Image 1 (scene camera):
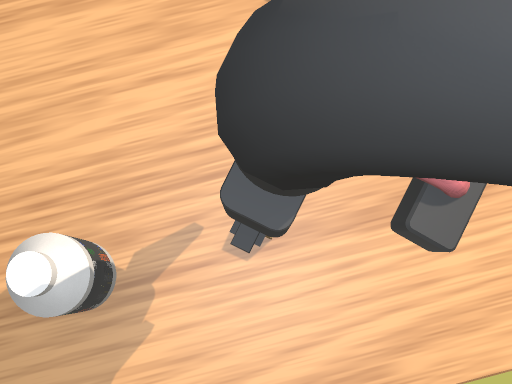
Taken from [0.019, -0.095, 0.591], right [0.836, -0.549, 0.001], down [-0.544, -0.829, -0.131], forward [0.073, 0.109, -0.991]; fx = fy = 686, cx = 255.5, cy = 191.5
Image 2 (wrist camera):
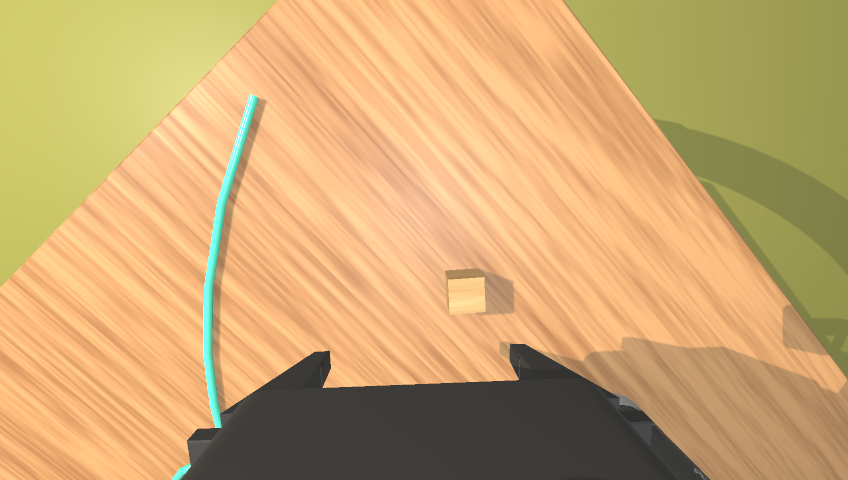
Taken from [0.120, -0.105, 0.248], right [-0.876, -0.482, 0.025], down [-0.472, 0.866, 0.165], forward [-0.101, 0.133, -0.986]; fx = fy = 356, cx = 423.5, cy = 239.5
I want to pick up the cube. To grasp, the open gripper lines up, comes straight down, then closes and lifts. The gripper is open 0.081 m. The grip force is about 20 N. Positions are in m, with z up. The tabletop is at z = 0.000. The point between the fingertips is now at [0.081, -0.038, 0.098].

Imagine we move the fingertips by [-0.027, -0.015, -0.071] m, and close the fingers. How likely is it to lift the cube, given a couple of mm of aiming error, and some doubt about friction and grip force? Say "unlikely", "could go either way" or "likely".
unlikely

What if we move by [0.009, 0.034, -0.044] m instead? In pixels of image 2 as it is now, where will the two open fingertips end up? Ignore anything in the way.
[308, 362] and [447, 357]

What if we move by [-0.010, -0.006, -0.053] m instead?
[370, 314] and [505, 310]

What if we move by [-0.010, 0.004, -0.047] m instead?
[360, 332] and [498, 327]

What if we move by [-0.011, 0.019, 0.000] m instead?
[332, 403] and [507, 396]

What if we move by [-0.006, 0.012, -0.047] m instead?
[349, 341] and [487, 335]

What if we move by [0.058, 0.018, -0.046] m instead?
[243, 299] and [386, 294]

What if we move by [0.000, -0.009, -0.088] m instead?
[366, 284] and [483, 280]

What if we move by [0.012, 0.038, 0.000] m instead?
[271, 415] and [446, 408]
